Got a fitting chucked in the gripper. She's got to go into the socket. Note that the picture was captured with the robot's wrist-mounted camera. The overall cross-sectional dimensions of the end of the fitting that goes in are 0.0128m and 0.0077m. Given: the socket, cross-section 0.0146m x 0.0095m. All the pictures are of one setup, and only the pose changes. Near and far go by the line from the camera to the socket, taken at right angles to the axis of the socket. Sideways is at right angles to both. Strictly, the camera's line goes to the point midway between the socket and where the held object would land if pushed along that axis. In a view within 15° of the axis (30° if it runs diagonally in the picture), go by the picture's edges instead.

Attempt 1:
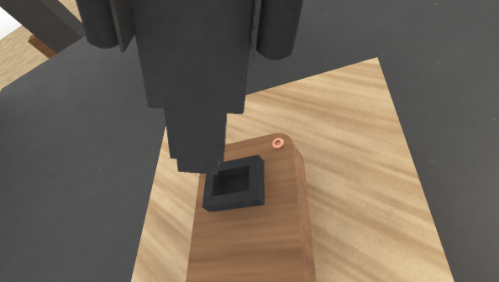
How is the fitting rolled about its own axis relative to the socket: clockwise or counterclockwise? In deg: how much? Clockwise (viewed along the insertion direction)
counterclockwise, 2°

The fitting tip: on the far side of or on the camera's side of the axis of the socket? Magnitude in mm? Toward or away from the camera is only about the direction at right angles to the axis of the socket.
far side, 2 mm

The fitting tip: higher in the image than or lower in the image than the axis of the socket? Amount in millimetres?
lower, 3 mm
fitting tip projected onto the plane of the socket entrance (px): (221, 183)

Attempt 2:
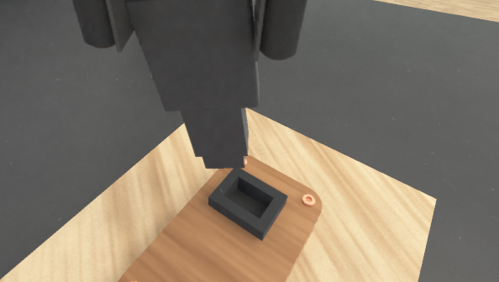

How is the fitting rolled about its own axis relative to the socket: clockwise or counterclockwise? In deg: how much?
counterclockwise, 31°

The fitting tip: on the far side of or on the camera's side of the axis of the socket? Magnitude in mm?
far side, 6 mm

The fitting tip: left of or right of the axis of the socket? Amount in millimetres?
left, 9 mm
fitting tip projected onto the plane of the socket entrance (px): (225, 180)

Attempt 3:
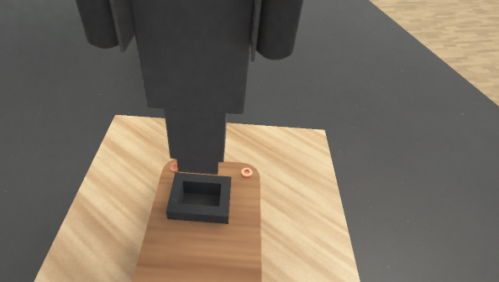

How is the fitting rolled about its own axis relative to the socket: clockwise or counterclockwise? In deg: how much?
0°

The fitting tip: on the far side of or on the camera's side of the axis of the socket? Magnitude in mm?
0 mm

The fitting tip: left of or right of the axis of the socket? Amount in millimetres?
0 mm
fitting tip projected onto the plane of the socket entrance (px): (200, 193)
